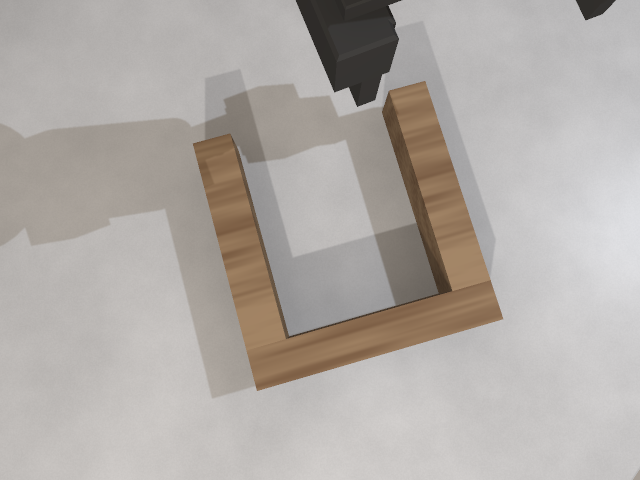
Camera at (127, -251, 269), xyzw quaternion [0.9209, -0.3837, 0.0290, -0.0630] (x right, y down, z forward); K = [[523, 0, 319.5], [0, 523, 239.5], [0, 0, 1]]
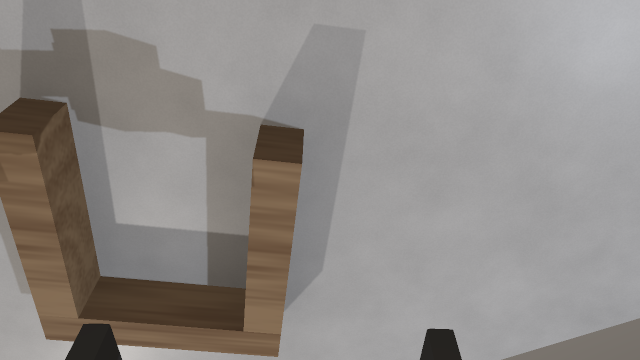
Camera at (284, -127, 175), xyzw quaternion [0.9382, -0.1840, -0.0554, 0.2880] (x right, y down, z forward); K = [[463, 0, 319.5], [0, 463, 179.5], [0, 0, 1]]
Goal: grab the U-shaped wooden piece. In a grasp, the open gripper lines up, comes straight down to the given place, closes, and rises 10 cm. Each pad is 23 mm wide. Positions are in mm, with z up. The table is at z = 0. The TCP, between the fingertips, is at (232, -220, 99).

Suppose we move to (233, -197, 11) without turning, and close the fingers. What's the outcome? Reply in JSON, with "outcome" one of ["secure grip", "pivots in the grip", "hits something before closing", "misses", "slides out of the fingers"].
{"outcome": "secure grip"}

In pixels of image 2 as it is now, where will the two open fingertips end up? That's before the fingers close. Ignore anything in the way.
(165, 121) and (365, 125)

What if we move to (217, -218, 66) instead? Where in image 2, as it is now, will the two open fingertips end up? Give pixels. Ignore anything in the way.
(114, 269) and (354, 273)
